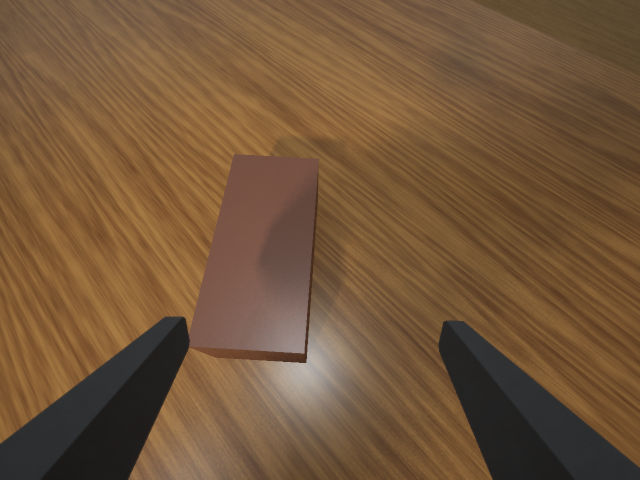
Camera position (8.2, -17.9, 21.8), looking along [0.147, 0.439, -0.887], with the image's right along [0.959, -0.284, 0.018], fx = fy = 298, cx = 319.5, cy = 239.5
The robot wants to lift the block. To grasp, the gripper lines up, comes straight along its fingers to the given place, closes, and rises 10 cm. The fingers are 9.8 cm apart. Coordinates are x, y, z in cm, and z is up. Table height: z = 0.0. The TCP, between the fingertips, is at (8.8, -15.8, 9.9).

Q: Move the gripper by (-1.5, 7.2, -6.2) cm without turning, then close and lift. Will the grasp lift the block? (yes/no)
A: yes

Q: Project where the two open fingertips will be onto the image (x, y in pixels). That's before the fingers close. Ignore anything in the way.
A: (189, 248) and (336, 250)

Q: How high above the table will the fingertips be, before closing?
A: 3.7 cm

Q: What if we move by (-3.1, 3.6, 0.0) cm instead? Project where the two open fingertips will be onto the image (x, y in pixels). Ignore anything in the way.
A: (104, 266) and (336, 270)

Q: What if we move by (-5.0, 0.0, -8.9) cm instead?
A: (160, 380) and (316, 382)

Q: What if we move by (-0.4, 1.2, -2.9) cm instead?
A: (199, 319) and (399, 322)

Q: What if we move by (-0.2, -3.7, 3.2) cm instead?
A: (144, 462) and (557, 466)

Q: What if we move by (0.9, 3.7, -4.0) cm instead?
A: (225, 274) and (399, 277)

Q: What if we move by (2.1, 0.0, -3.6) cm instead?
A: (257, 331) and (451, 334)

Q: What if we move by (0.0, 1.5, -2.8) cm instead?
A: (206, 311) and (405, 314)

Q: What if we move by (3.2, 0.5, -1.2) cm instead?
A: (271, 303) and (490, 307)
